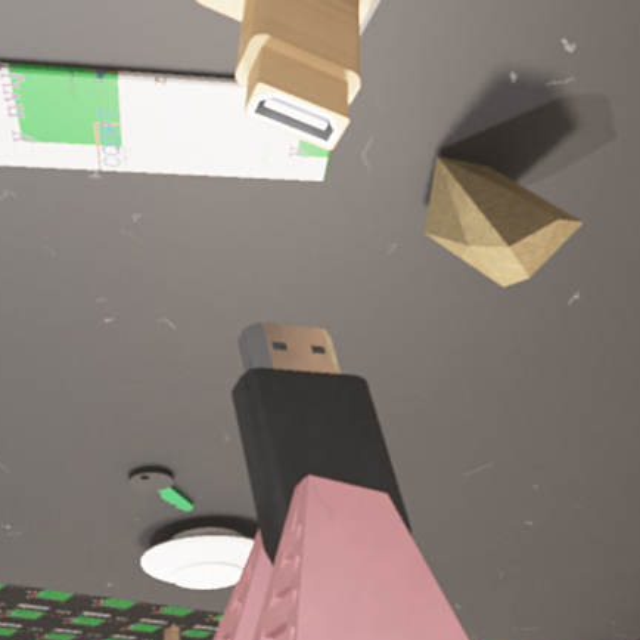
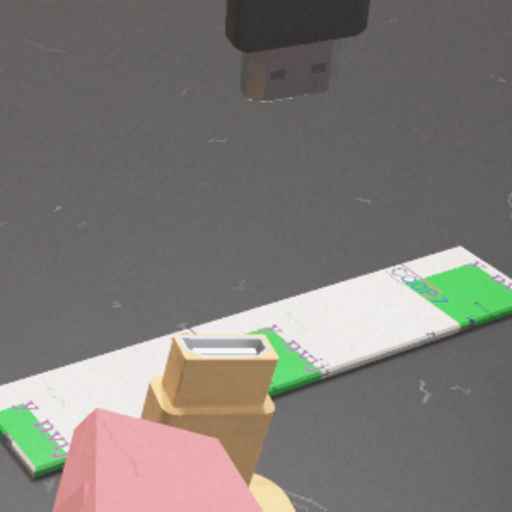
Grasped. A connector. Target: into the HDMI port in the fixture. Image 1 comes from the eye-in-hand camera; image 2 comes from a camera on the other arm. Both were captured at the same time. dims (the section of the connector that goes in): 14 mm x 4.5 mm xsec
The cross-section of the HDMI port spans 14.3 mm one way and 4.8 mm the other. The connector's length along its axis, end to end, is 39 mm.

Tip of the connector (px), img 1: (286, 333)
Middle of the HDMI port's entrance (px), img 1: (296, 117)
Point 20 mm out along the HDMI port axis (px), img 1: (292, 201)
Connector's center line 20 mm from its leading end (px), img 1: (317, 452)
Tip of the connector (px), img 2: (290, 90)
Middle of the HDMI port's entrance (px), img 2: (226, 346)
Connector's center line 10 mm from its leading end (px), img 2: (296, 27)
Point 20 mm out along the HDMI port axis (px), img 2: (256, 243)
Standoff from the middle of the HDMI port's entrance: 4.49 cm
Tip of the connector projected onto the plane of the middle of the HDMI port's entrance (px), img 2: (218, 341)
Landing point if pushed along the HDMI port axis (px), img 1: (297, 125)

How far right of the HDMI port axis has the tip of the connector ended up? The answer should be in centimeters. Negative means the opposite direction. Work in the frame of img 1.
0.02

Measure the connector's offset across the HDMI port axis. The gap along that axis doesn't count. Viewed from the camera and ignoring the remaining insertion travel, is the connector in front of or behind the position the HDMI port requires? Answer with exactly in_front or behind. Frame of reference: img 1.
behind

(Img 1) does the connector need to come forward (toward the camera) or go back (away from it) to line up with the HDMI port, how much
forward, 1.7 mm

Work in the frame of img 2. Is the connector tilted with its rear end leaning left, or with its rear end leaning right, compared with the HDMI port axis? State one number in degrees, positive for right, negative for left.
-10

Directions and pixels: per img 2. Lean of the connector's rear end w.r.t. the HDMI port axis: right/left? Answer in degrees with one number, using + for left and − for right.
10

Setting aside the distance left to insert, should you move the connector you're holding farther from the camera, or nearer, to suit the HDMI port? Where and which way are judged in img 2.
Nearer
